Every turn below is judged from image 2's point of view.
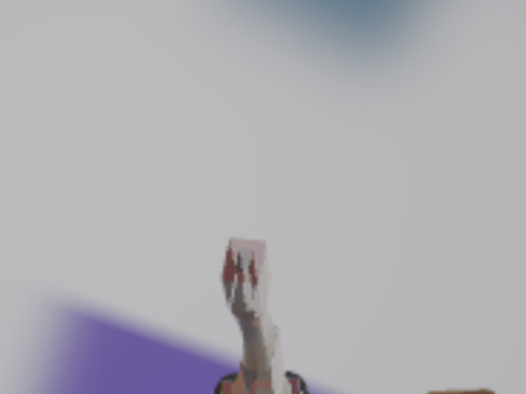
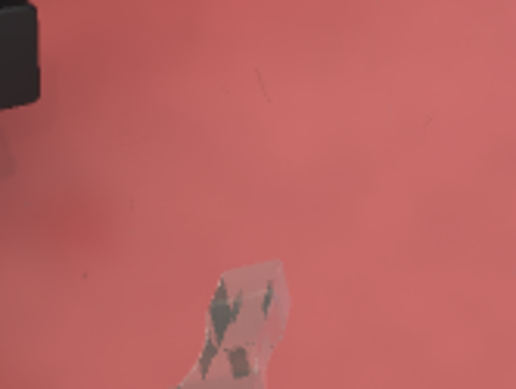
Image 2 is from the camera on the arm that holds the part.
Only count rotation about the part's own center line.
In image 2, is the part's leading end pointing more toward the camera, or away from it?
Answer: away

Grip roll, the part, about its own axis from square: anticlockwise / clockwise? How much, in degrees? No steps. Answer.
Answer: anticlockwise, 13°
